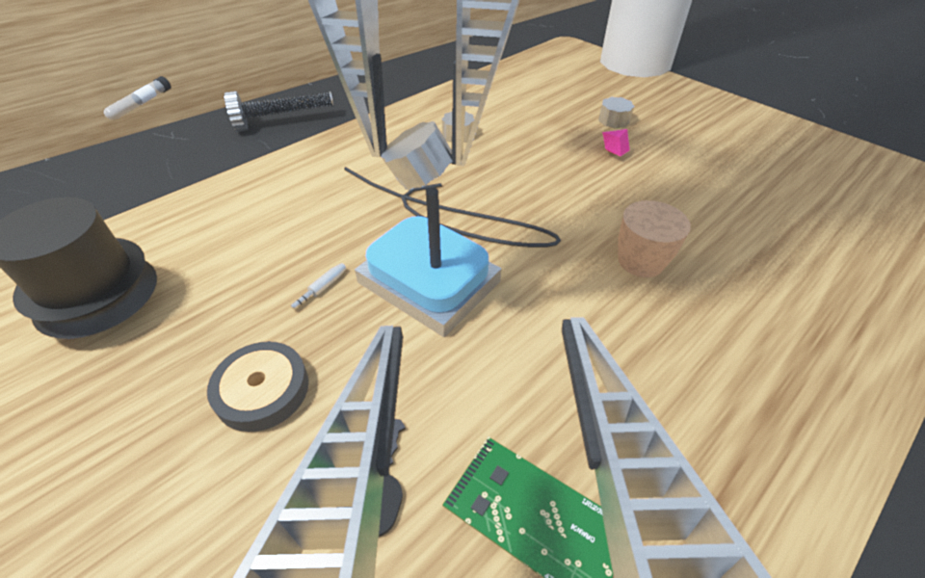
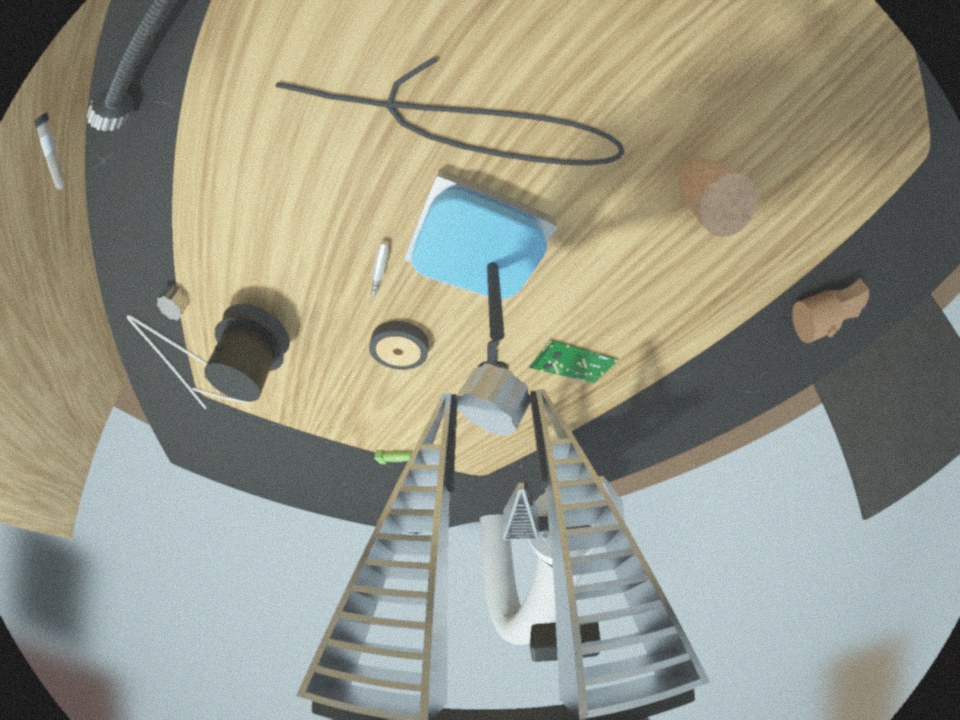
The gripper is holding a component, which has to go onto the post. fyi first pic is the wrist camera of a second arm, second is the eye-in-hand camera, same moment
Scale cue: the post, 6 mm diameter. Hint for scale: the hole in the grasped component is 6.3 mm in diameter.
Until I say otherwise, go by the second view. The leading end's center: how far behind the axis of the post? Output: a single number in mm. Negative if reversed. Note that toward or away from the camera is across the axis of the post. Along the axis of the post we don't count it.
9.4
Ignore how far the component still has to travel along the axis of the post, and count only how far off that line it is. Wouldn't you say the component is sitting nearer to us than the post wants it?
No
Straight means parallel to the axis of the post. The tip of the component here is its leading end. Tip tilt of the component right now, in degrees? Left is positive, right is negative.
-29°
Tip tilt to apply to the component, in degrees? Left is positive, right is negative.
+29°
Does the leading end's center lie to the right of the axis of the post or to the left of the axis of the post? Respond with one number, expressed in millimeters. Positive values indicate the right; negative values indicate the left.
0.6
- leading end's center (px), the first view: (427, 169)
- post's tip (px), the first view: (432, 191)
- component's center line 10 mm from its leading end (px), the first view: (414, 149)
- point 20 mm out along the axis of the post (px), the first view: (430, 151)
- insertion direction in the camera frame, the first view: [0.00, 0.68, 0.73]
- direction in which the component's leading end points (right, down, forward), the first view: [0.48, 0.65, 0.59]
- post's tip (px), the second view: (497, 335)
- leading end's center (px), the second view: (501, 386)
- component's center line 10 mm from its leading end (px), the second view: (489, 406)
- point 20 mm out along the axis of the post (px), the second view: (499, 377)
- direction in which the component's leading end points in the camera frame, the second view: [0.47, -0.73, 0.50]
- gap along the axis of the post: 17.4 mm
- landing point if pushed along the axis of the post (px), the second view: (499, 351)
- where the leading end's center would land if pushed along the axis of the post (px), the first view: (429, 204)
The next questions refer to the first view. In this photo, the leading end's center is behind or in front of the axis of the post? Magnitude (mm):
9.3 mm in front
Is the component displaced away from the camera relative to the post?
No
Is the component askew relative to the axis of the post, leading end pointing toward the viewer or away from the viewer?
toward
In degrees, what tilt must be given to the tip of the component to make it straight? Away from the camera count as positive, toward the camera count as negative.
+7°
